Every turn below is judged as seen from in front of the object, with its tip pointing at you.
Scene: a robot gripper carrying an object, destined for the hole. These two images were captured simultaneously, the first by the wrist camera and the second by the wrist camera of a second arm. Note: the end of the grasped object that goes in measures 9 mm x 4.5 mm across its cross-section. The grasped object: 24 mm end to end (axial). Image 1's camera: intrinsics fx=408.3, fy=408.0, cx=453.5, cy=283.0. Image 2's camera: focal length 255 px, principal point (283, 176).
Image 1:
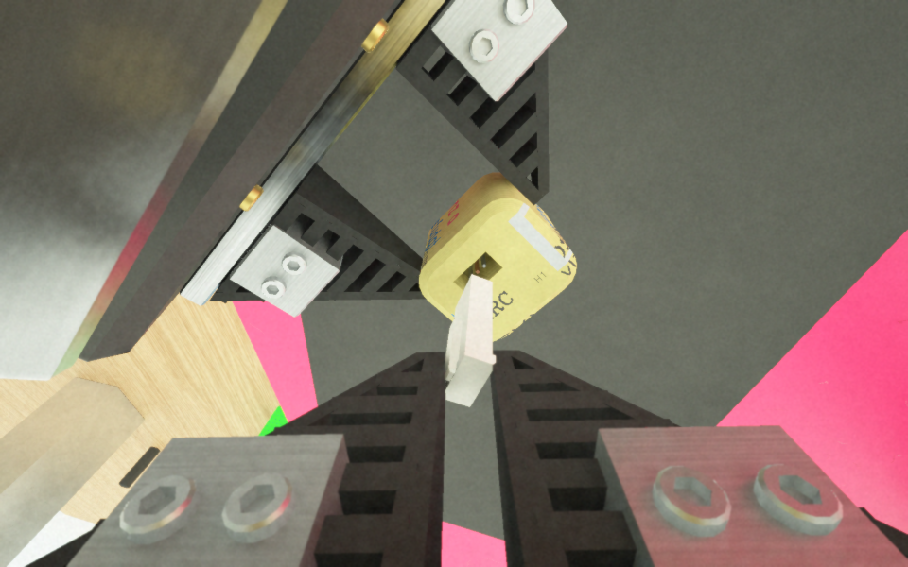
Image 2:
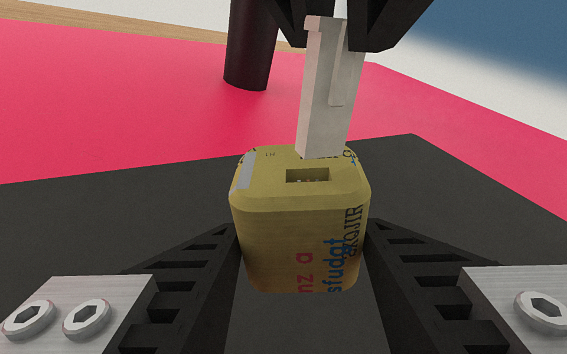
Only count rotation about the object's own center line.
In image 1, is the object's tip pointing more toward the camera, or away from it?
away

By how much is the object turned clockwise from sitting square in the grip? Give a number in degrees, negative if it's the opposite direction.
-23
